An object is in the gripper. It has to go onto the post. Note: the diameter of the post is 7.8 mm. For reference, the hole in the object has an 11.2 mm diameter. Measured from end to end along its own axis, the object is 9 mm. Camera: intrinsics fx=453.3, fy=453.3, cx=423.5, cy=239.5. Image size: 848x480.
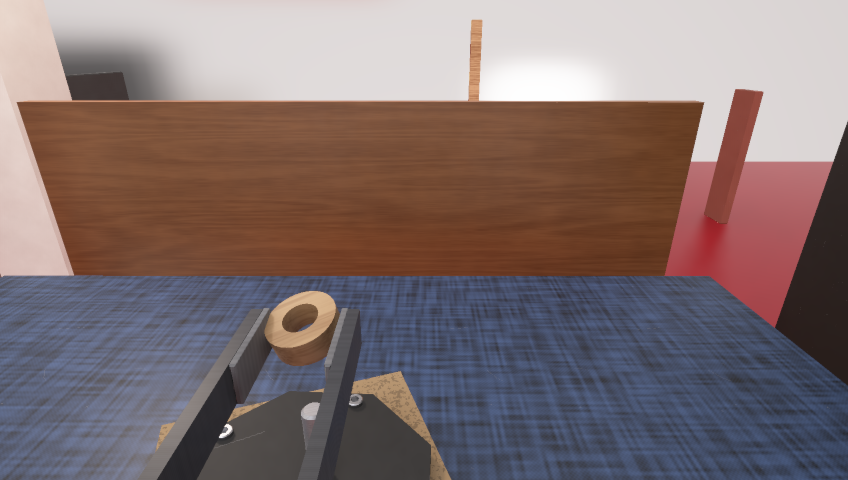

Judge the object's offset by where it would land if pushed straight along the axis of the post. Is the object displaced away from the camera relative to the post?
Yes

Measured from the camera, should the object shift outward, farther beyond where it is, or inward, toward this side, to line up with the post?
Inward

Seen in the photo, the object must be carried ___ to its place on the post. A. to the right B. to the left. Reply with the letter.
B

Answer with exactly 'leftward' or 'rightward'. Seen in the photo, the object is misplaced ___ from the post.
rightward

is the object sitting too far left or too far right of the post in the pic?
too far right

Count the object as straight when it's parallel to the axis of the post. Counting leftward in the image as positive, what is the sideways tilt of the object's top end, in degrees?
15°

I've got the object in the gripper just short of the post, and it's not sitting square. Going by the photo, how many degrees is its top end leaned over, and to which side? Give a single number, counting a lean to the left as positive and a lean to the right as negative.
15°

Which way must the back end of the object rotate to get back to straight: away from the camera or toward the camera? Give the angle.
Away from the camera, 12°

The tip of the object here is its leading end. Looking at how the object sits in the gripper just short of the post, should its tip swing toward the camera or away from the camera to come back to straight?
Its tip should swing 12° toward the camera.
